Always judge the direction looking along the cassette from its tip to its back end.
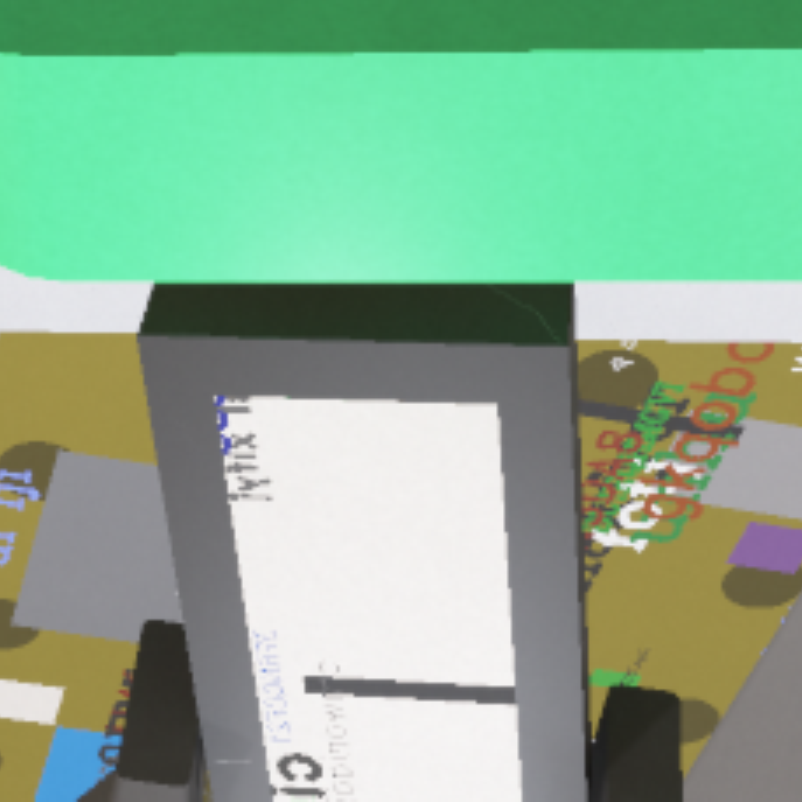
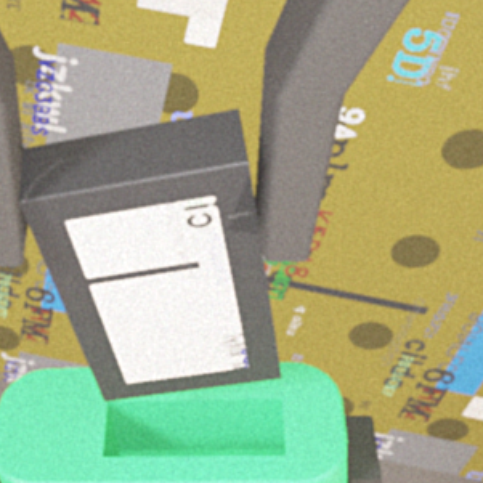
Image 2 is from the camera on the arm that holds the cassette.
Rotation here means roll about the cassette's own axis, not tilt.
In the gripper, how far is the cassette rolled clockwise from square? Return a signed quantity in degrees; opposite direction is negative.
2.6
